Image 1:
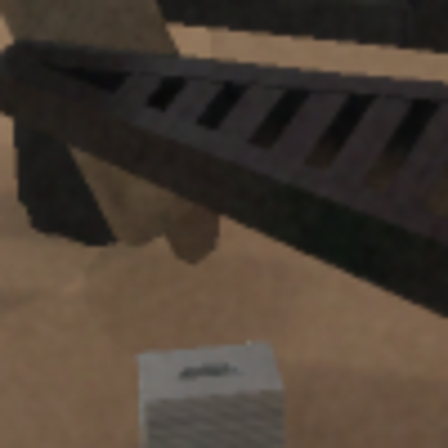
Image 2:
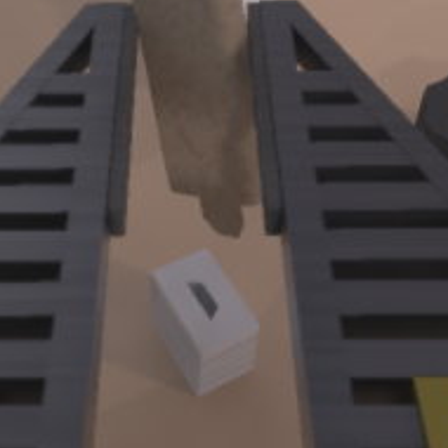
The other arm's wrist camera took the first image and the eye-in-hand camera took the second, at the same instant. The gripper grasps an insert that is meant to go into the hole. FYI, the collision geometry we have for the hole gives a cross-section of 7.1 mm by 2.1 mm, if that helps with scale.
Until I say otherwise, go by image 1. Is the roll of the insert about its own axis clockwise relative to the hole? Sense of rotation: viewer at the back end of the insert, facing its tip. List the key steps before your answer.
Across its tip, its midline runs from (192, 264) to (214, 247)
Matched to the hole, that would run from (190, 261) to (216, 250)
So it's rolled about 30° anticlockwise
So: no
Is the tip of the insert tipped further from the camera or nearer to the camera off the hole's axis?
further
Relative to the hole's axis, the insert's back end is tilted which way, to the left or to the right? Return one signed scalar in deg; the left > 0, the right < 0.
21
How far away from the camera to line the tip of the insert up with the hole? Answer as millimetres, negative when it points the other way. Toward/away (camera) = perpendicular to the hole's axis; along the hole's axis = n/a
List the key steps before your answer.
Image 1: tip at (203, 255), hole at (209, 370)
Image 2: tip at (229, 234), hole at (204, 297)
Let g be the gap along the axis, d the offset away from image 1's camera, and s the offset to the right in image 1
s ≈ -0.2 mm
In image 1 it looks 11.8 mm out along the axis: 0.84 g + 0.54 d = 11.8
In image 2 it looks 2.6 mm across the axis (right is positive): 0.88 d + 0.47 s = 2.6
Solving: g = 12.1 mm, d = 3.1 mm
So: -3.1
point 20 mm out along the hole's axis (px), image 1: (204, 201)
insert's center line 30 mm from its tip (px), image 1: (83, 17)
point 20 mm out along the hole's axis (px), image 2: (212, 202)
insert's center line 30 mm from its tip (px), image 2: (191, 25)
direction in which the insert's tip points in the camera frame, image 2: [0.18, 0.93, 0.33]
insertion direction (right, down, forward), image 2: [-0.03, 0.79, 0.61]
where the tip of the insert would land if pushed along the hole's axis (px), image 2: (223, 289)
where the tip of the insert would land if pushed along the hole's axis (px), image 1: (206, 354)
